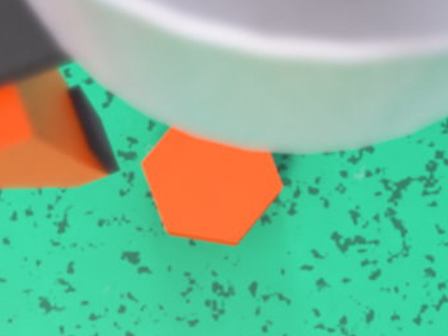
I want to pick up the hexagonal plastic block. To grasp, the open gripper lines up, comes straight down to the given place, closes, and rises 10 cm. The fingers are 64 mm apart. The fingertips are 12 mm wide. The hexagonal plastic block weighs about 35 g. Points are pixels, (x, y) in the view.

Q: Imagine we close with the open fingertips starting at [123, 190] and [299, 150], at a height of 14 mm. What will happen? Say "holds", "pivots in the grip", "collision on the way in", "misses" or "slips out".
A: holds
